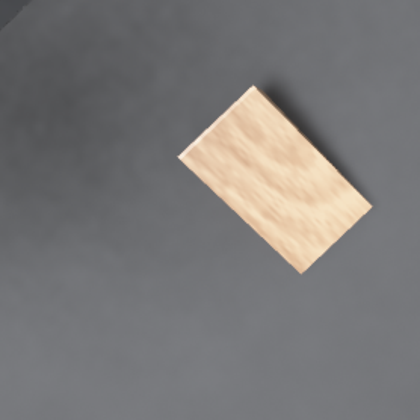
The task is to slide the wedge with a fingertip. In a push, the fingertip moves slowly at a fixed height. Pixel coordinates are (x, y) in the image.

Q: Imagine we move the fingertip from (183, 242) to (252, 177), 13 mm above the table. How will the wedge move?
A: It slides along with almost no turn.
